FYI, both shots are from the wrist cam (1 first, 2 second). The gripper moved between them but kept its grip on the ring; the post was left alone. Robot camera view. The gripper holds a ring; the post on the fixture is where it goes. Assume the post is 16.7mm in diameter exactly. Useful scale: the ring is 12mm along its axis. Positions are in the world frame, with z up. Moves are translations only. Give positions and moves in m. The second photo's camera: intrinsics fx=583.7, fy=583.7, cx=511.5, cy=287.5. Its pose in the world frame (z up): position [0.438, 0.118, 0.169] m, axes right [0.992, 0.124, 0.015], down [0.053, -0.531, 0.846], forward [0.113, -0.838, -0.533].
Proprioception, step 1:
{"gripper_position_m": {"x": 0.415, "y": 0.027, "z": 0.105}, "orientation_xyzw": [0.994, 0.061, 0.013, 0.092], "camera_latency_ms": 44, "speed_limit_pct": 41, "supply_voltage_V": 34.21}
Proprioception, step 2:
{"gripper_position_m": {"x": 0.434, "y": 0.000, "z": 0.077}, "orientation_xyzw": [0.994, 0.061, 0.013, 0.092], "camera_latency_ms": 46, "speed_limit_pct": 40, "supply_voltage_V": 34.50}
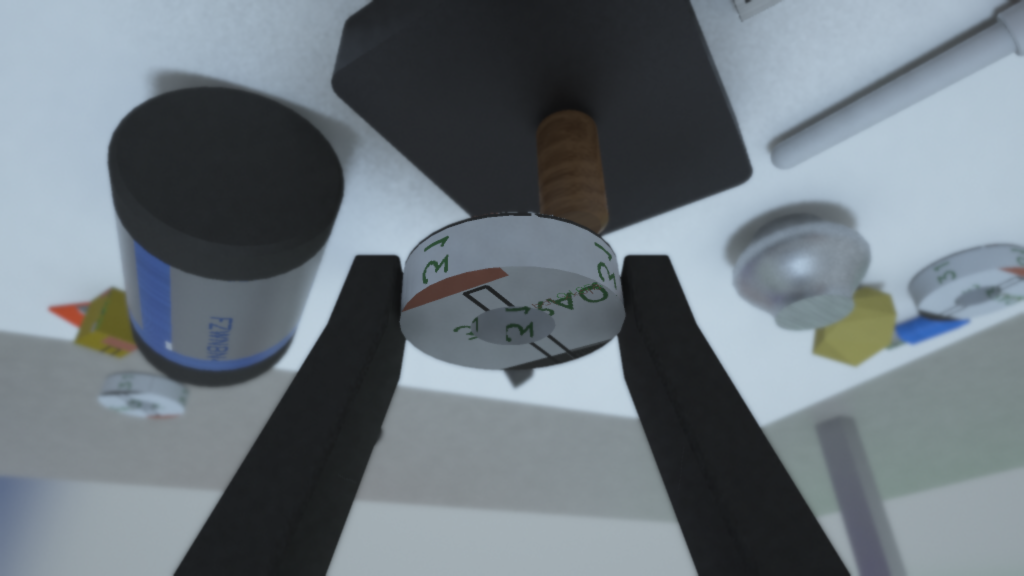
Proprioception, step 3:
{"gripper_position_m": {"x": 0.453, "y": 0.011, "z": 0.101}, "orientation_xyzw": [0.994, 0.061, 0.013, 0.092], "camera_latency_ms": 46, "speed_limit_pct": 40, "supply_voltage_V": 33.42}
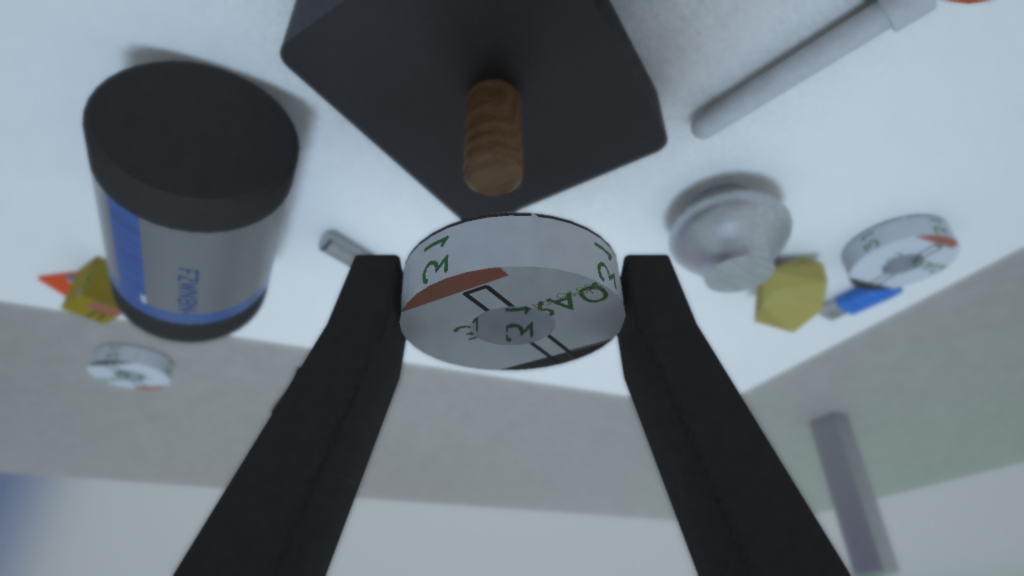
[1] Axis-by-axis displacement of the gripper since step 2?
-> {"x": 0.019, "y": 0.011, "z": 0.024}

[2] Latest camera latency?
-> 46 ms

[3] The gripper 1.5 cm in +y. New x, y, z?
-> {"x": 0.453, "y": 0.026, "z": 0.101}
